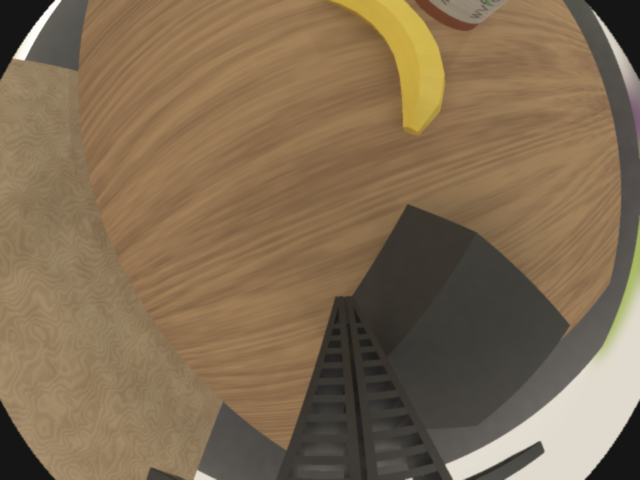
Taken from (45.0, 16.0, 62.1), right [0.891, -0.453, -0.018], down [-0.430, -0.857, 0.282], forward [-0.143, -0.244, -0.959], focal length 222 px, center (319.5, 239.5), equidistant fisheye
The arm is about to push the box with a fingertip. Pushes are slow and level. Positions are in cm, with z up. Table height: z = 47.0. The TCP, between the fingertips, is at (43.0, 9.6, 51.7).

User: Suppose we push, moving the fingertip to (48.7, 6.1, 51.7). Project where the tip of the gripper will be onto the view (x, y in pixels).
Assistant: (448, 303)

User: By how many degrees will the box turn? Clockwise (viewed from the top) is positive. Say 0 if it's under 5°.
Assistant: 14

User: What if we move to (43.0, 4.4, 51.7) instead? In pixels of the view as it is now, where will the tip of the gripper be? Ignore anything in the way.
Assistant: (374, 358)

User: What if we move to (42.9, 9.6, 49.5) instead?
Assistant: (340, 283)

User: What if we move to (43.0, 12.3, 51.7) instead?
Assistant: (321, 261)
